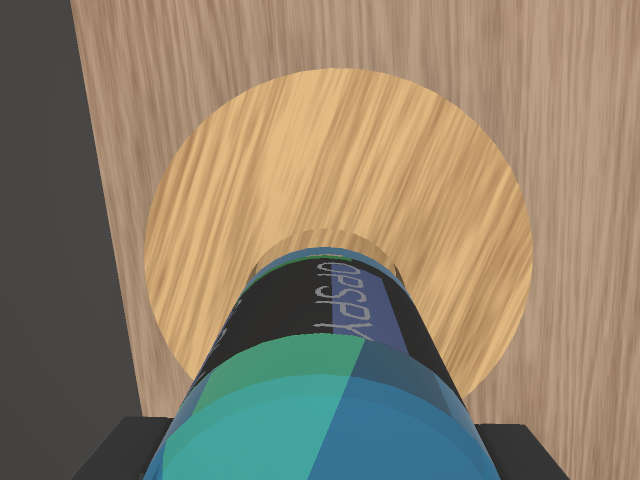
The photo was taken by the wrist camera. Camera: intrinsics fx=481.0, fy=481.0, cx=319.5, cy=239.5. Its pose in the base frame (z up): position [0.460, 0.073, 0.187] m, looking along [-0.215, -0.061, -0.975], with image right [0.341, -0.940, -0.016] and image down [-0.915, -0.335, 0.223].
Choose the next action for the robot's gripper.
It's lined up and straight, so slide it straight in.
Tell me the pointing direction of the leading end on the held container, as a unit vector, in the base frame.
[0.00, 0.00, -1.00]
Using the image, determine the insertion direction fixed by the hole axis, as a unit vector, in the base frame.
[0.00, 0.00, -1.00]
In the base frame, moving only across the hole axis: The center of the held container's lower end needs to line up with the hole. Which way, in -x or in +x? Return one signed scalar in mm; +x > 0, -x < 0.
0
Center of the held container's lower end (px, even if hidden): [324, 336]
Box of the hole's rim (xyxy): [243, 228, 407, 384]
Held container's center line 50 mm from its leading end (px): [323, 443]
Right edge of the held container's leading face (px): [412, 338]
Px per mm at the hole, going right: 2.9
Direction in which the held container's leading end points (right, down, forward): [0.02, -0.22, 0.97]
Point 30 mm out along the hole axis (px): [324, 348]
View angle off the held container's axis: 24°
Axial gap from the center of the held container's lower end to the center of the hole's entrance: 23 mm
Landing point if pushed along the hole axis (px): [325, 308]
